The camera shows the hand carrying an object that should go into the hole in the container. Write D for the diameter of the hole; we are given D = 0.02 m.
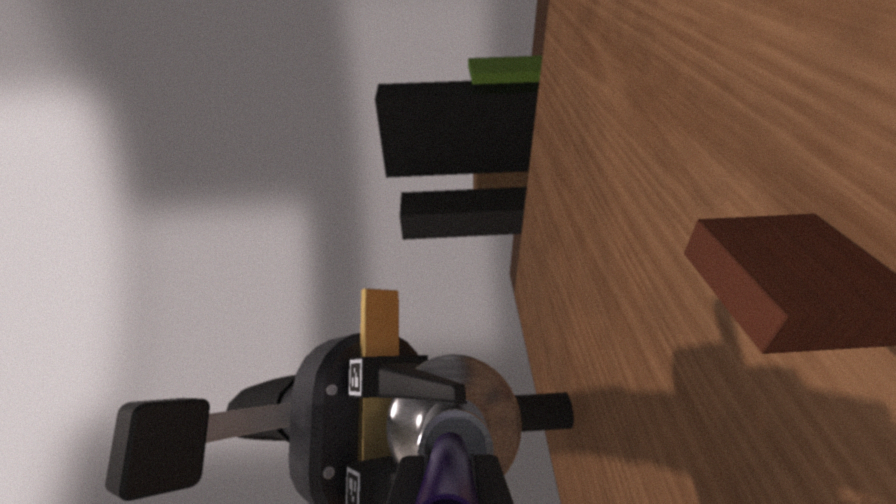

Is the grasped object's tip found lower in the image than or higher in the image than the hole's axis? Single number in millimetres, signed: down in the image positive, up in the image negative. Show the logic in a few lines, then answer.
Tip at (450, 450), hole at (455, 450)
Gap along the axis ≈ 9.6 mm
Pushed straight in, it lands at (450, 443)
Its miss has a component of 7.6 px up in the image
Scale that way ≈ 3.42 px/mm
Offset = 7.6 / 3.42 = 2.2 mm
Final answer: -2.2

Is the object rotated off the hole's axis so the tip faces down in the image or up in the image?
Down

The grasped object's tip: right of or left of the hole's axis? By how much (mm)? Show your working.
Tip at (450, 450), hole at (455, 450)
Gap along the axis ≈ 9.6 mm
Pushed straight in, it lands at (450, 443)
Its miss has a component of 5.9 px left
Scale that way ≈ 3.14 px/mm
Offset = 5.9 / 3.14 = 1.9 mm
Final answer: 1.9 mm left

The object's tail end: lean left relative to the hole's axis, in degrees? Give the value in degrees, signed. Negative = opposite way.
+1

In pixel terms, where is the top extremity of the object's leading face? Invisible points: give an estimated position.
(450, 432)

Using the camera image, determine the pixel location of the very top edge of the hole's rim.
(455, 417)

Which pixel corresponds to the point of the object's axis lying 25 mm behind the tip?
(449, 466)

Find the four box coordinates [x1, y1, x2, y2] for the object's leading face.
[433, 432, 467, 469]

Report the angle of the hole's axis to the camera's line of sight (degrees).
13
